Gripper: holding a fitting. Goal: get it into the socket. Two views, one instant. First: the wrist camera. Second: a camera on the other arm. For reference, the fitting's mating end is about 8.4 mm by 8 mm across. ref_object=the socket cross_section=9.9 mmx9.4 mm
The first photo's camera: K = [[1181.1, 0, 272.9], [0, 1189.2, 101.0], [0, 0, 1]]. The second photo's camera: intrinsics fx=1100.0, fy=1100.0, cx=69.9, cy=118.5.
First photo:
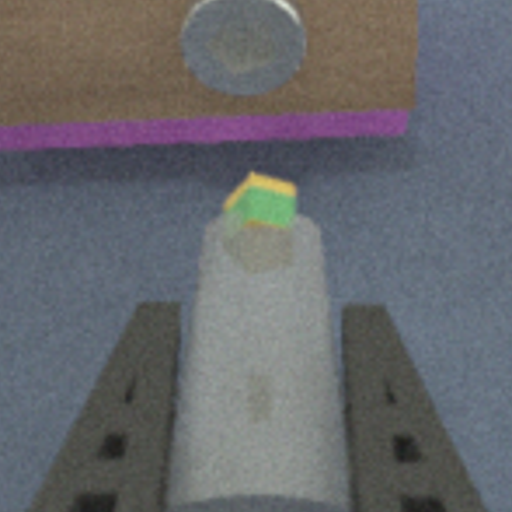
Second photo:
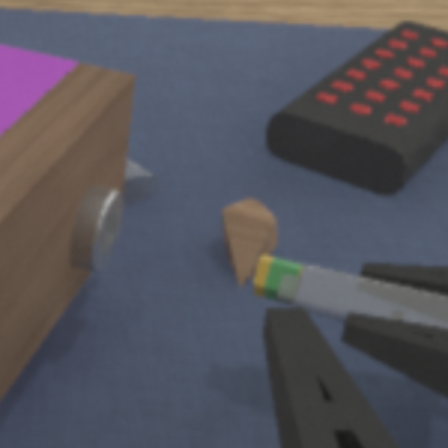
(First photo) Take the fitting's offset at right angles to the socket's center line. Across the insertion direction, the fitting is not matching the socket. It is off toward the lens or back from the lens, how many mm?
Back from the lens, 2 mm.
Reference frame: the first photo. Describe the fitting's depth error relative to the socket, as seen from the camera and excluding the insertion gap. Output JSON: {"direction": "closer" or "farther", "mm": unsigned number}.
{"direction": "farther", "mm": 2}
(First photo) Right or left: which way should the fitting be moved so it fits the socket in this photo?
left
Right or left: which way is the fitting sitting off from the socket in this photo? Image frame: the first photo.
right
